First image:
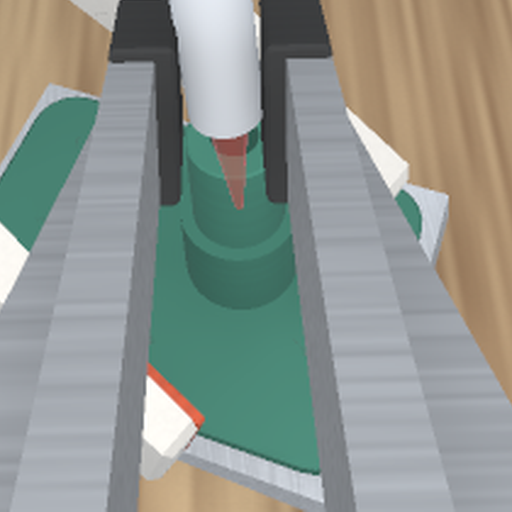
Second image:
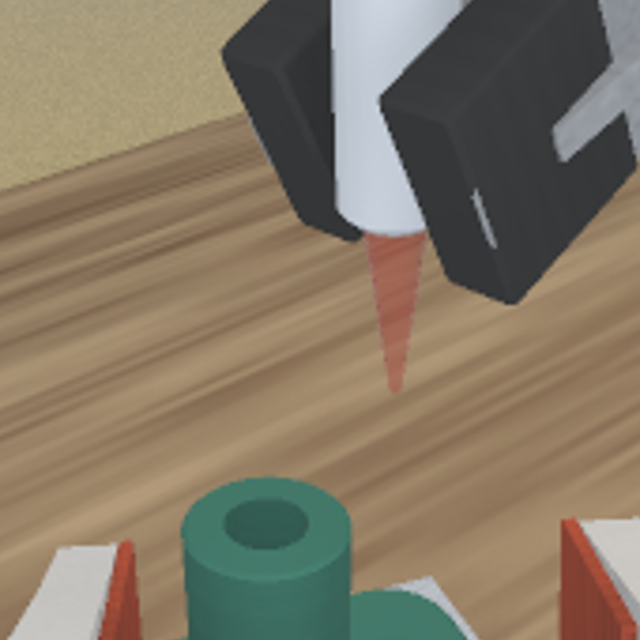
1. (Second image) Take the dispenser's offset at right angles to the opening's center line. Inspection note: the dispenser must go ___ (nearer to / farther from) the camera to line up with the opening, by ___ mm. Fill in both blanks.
Nearer to, 11.3 mm
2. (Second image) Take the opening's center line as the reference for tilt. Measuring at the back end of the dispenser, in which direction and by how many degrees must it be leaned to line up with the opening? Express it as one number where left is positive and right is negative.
-2°
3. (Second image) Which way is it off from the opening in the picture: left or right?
Right
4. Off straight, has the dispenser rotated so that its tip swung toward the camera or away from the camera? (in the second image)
Away from the camera
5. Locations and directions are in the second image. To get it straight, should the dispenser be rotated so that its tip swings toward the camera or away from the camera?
Toward the camera
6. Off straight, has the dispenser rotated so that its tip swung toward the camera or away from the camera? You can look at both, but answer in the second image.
Away from the camera
